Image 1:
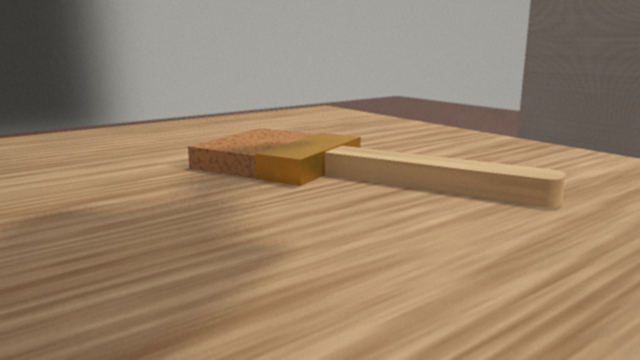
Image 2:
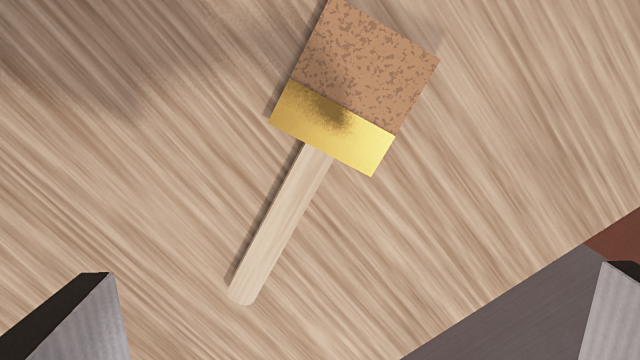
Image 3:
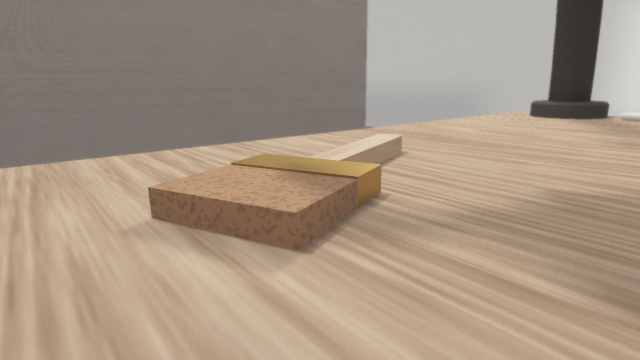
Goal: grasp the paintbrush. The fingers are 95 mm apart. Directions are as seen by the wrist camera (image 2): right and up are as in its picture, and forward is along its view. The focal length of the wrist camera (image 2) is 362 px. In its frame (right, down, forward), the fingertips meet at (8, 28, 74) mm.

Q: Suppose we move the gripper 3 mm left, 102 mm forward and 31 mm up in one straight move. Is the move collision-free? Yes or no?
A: Yes

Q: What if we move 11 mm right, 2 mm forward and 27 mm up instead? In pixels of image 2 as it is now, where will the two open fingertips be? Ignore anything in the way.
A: (184, 190) and (635, 183)

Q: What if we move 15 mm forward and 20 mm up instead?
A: (158, 215) and (543, 208)
